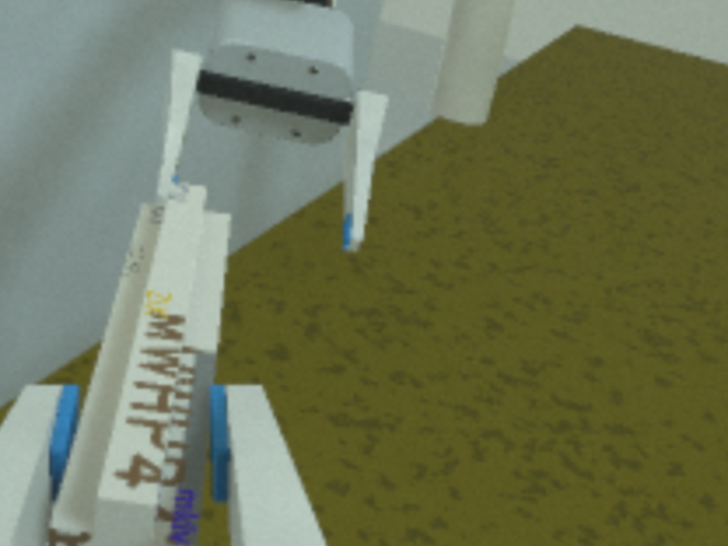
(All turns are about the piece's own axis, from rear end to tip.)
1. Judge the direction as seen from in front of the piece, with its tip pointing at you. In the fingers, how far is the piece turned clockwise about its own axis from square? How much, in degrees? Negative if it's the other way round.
-5

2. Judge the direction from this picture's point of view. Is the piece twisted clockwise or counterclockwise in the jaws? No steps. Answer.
clockwise

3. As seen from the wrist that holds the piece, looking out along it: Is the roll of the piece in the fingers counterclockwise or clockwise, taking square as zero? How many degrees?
clockwise, 5 deg

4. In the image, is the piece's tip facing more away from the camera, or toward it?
away
